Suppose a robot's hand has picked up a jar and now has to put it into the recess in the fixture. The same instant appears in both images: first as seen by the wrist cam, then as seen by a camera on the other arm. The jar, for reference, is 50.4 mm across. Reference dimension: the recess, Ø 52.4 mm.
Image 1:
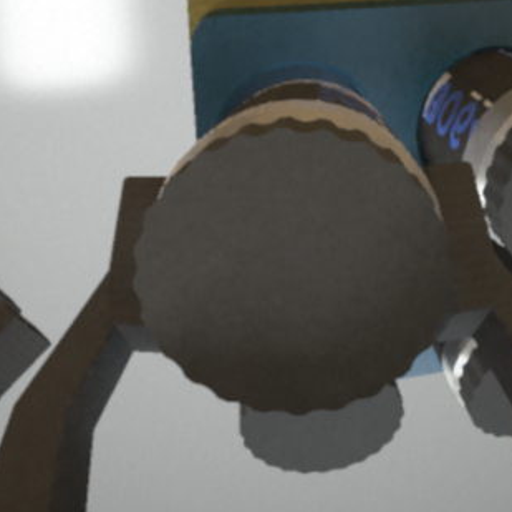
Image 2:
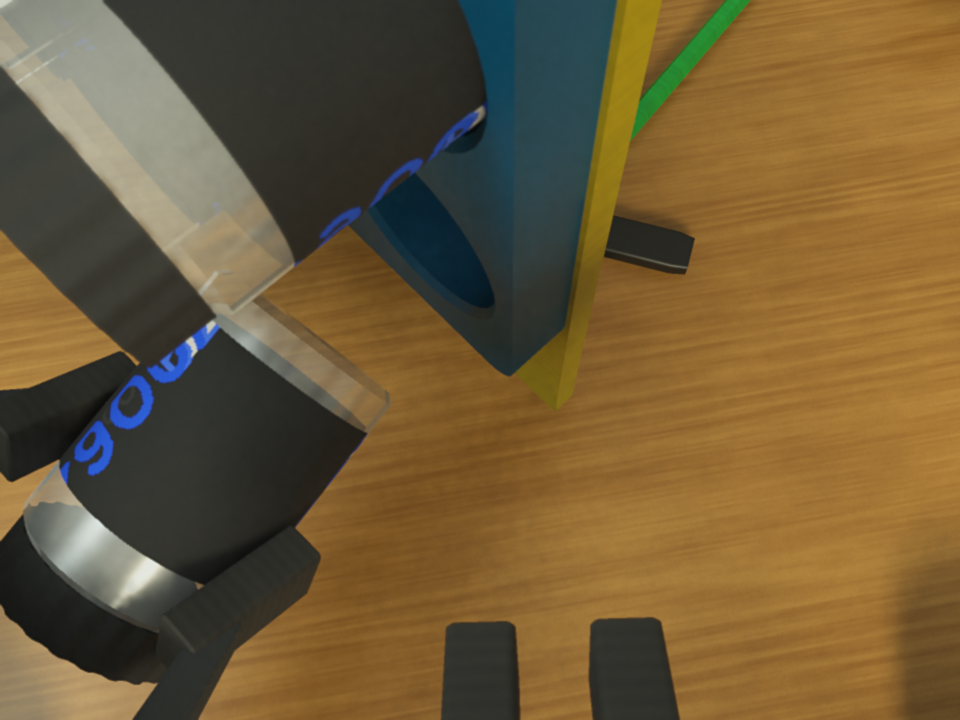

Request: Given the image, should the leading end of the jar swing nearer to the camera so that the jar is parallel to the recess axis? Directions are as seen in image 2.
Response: no

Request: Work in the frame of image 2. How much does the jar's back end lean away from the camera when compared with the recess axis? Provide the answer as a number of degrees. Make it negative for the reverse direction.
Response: +6.0

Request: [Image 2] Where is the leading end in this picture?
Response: (311, 332)

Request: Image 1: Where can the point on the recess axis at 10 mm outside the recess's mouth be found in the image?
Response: (302, 154)

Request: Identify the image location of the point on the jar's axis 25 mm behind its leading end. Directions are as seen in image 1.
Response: (303, 193)

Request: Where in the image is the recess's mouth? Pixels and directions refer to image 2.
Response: (414, 228)

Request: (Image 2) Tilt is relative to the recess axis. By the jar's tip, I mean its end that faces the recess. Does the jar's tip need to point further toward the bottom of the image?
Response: Yes

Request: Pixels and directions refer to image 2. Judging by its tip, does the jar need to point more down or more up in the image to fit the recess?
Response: down

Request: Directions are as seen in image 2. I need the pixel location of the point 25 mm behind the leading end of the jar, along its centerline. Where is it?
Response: (243, 417)

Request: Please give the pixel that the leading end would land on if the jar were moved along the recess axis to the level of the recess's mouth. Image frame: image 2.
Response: (420, 242)

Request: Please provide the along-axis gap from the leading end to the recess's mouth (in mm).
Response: 34

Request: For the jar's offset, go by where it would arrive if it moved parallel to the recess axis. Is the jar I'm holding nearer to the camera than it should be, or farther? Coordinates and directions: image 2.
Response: It's farther than it should be.

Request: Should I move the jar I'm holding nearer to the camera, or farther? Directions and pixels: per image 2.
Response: I should move it nearer.

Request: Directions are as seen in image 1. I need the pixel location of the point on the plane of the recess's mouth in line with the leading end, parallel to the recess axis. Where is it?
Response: (293, 129)

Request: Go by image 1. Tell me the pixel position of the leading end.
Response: (305, 170)

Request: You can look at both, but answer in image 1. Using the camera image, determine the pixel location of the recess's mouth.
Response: (298, 143)
